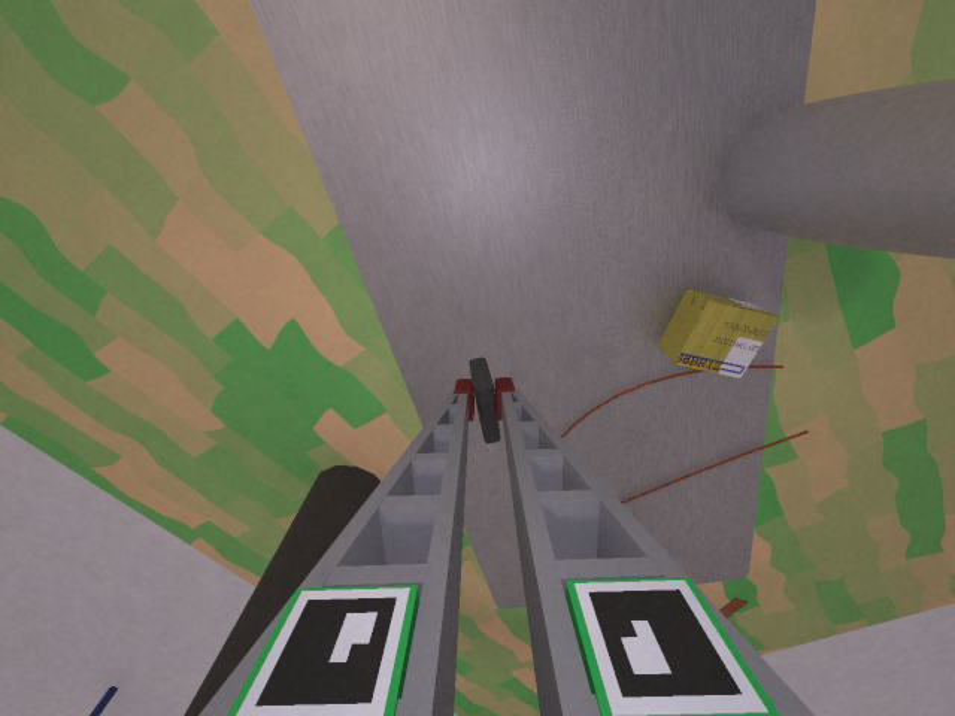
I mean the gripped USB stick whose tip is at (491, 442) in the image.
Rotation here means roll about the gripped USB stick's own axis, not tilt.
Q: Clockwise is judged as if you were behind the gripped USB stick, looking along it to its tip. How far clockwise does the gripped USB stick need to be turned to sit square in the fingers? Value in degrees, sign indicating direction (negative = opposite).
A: 9.3
